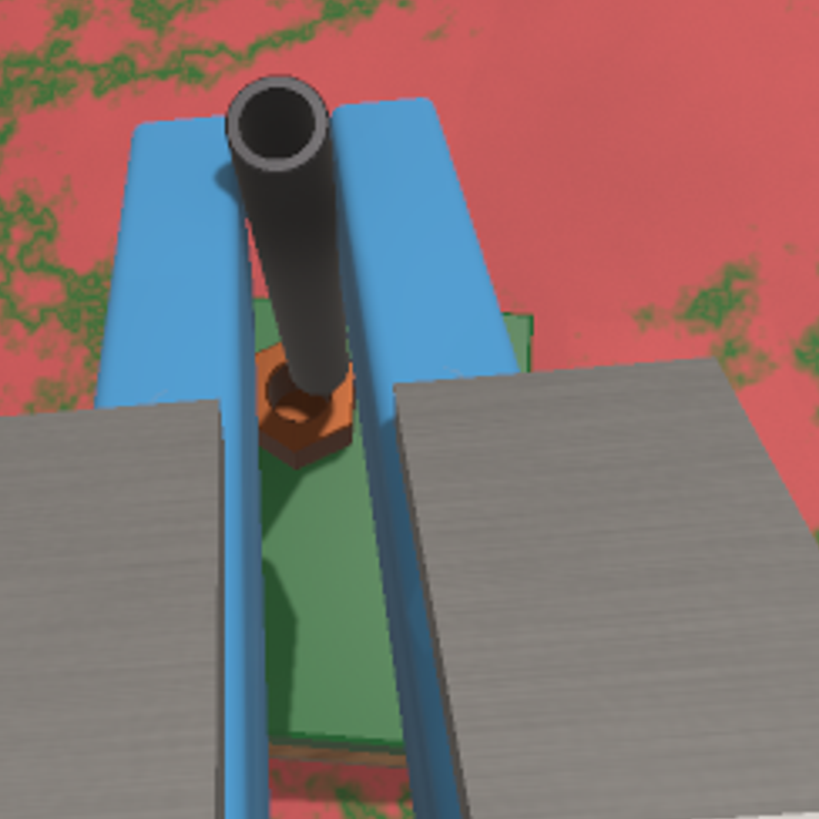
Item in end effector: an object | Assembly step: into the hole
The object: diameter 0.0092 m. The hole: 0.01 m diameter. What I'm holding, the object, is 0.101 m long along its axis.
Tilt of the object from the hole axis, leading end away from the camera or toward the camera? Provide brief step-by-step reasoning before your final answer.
Leading end at (318, 365)
50 mm back along its center line: (303, 278)
If it were straight, that would be at (311, 235)
The difference has a component of 41.5 px toward the camera
At about 7.68 px/mm, that's 41.5 / 7.68 = 5.4 mm
Its back end leans asin(5.4 / 50) = 6° that way, so its leading end points away from the camera
Final answer: away

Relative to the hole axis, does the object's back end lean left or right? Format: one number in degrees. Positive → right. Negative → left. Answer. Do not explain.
-2

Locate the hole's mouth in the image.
(299, 390)

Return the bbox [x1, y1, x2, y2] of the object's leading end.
[288, 336, 348, 394]

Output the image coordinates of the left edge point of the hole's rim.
(268, 392)

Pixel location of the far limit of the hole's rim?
(297, 360)

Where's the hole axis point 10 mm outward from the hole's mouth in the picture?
(297, 370)

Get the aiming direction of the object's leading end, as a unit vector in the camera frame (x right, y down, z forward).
[0.08, 0.19, 0.98]

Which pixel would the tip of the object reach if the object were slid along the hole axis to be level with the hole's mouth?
(320, 388)
